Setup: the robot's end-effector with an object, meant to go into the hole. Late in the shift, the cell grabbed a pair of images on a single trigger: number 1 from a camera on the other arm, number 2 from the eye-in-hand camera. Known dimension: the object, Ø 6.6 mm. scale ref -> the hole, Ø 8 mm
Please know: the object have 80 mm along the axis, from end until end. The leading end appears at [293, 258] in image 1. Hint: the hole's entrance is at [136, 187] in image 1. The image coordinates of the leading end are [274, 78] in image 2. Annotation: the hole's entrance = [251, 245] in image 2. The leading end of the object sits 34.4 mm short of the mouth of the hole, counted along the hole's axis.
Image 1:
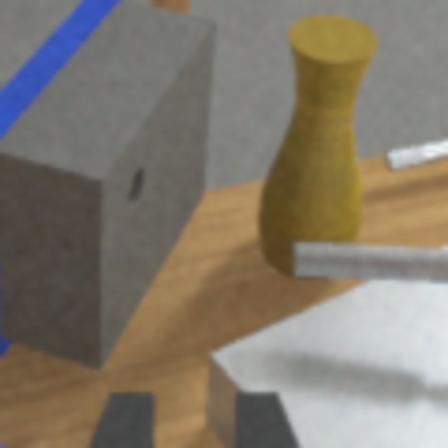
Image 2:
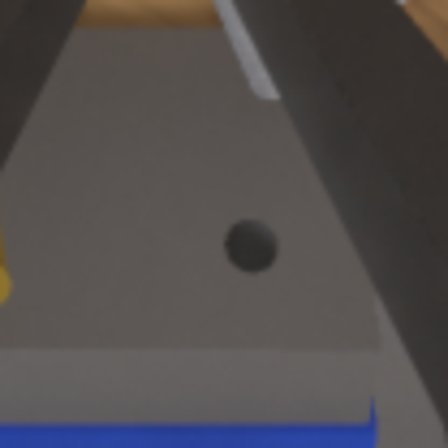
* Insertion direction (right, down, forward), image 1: [-0.94, -0.24, 0.26]
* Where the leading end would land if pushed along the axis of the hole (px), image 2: [263, 210]
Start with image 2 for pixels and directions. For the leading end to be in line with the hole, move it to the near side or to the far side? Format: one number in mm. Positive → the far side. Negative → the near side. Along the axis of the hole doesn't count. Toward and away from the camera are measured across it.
-5.4
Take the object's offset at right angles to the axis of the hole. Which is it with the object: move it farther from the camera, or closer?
Move it closer to the camera, 5.4 mm.
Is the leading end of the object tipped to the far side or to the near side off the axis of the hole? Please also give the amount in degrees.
Unclear from this view: somewhere between 1.0° to the far side and 30.0° to the far side. I'd look again from closer, or from another side.
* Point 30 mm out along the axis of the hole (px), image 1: [277, 226]
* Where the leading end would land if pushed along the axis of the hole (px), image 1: [132, 213]
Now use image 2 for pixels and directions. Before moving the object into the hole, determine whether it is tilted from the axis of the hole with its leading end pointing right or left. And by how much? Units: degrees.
Can't tell exactly from this view: probably between 11.0° left and 18.0° right. I'd look again from closer, or from another side.
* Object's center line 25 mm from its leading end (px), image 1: [420, 265]
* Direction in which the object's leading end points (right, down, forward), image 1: [-1.00, -0.04, 0.08]
